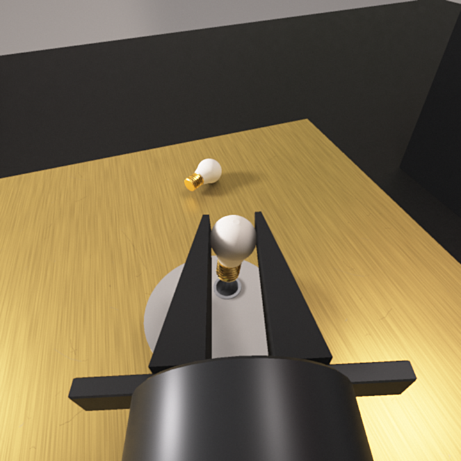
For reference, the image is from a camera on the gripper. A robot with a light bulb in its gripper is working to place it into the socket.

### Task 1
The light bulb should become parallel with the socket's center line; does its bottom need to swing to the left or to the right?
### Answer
right
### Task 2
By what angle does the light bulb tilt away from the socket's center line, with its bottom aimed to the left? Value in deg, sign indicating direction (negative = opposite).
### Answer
8.9
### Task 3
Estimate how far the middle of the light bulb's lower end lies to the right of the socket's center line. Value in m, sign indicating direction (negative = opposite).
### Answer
0.0008
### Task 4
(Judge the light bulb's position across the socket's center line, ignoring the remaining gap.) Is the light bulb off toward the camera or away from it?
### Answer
toward
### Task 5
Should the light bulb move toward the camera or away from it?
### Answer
away
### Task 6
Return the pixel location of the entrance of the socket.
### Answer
x=227, y=286
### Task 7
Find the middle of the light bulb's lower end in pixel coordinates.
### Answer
x=227, y=273
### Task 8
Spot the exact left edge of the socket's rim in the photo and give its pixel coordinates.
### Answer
x=216, y=287
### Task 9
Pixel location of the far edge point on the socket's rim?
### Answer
x=226, y=277
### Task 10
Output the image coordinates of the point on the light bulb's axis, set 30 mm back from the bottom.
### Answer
x=234, y=231
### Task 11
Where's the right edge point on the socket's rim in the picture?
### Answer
x=238, y=285
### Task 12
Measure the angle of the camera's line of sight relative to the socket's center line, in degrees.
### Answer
34.8 degrees
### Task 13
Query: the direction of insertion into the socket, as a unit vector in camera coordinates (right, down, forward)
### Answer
[0.04, 0.70, 0.71]
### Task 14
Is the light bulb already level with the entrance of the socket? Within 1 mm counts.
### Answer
no
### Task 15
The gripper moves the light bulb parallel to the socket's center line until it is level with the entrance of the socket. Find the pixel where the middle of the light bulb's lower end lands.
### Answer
x=229, y=297
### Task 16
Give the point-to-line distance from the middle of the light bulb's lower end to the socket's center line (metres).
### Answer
0.0075 m
